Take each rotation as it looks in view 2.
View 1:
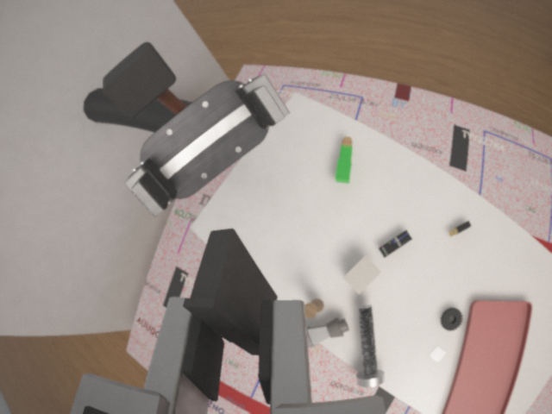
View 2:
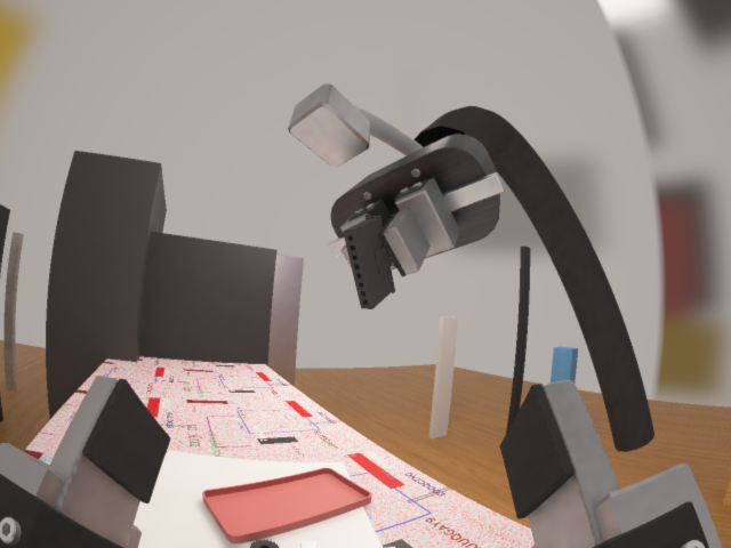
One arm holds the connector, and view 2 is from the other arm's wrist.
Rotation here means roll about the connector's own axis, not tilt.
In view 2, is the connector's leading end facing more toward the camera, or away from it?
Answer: Toward
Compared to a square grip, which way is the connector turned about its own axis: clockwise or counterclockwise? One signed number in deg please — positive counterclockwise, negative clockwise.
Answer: -15
